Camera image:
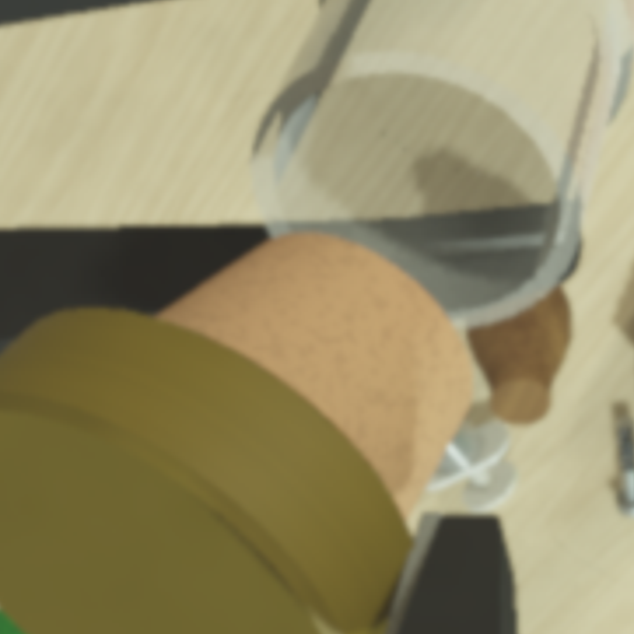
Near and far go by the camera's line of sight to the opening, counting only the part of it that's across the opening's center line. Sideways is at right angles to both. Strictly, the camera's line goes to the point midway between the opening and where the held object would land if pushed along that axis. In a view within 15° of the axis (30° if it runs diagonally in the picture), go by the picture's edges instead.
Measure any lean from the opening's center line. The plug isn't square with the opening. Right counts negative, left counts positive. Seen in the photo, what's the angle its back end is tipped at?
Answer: 17°

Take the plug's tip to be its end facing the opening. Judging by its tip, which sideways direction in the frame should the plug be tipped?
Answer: Left

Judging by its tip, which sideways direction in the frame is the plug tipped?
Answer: Right

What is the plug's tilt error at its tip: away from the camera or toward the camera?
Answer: The tip is off by 12° toward the camera.

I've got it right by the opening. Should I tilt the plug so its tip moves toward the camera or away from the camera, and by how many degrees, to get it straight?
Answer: Tip away from the camera, 12°

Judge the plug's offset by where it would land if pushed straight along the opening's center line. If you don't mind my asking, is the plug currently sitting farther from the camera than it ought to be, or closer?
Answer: farther

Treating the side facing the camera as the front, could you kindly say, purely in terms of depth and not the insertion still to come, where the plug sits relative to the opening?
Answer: Behind it
